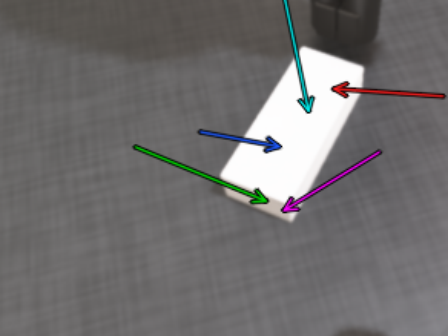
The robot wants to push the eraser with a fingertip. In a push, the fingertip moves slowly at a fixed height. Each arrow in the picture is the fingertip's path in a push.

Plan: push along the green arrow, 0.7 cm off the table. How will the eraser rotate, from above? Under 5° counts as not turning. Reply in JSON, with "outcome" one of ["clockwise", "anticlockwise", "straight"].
{"outcome": "anticlockwise"}
